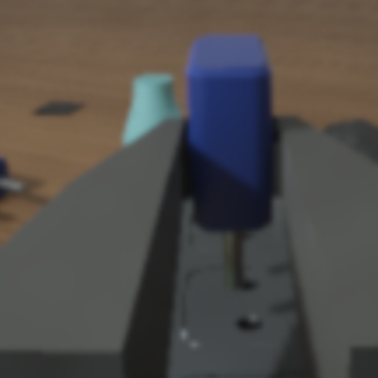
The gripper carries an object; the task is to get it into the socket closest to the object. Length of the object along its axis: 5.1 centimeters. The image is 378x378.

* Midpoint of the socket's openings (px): (247, 303)
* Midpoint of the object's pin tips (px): (233, 268)
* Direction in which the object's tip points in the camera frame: [0.03, 0.96, 0.27]
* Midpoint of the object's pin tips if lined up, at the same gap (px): (247, 270)
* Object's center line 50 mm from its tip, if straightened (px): (229, 53)
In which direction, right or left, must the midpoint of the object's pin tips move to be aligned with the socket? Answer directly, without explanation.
Right
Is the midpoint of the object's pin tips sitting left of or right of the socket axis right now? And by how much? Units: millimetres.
Left, 3.1 mm
